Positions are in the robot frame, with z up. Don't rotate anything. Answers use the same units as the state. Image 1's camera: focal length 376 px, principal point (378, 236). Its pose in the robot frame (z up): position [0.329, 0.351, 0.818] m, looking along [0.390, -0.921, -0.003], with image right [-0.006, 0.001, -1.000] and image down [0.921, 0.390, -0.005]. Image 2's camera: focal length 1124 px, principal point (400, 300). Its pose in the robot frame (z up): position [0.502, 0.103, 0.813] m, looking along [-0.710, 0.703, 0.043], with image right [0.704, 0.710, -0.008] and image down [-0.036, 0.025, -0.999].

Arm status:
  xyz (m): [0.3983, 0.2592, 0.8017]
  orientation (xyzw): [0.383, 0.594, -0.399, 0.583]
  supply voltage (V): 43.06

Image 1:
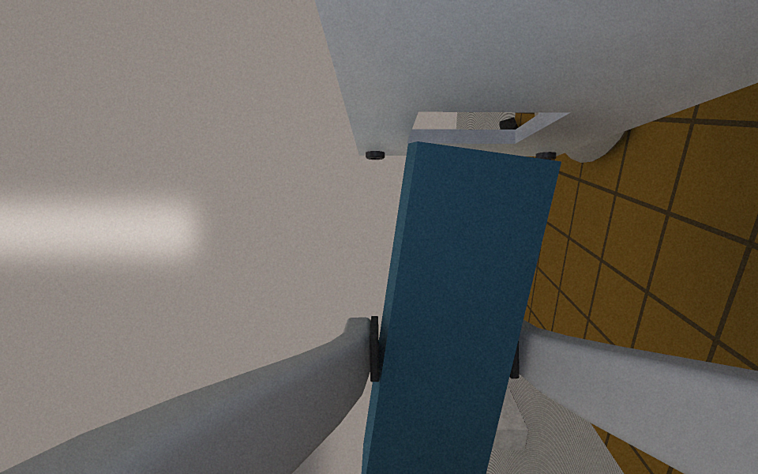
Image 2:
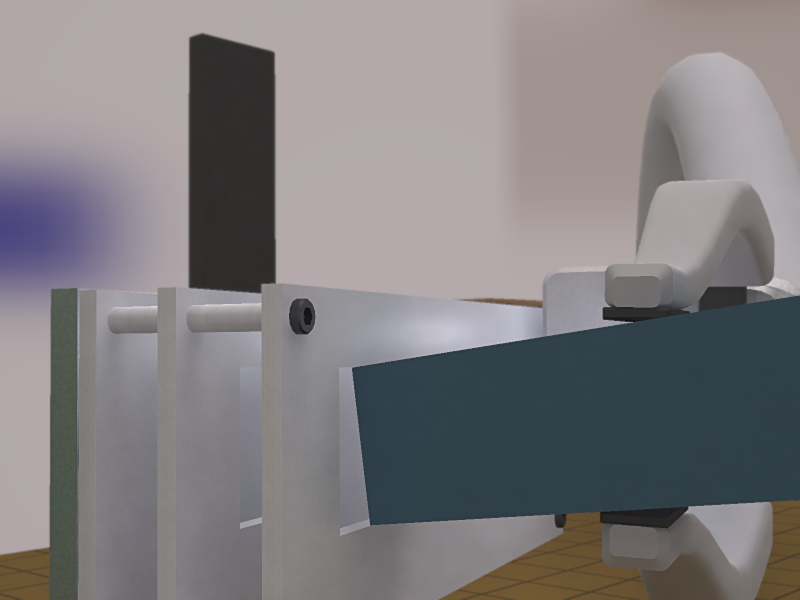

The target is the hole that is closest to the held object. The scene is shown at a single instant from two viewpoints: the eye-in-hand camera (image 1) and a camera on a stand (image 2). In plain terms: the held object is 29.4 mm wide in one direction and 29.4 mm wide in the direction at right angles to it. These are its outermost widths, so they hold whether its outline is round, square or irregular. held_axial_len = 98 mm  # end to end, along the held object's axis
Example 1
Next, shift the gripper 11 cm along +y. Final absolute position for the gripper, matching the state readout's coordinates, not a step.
[0.3983, 0.3692, 0.8017]
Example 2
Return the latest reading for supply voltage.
43.06 V
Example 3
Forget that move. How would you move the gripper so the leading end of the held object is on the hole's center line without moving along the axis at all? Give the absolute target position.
[0.3991, 0.2570, 0.8007]
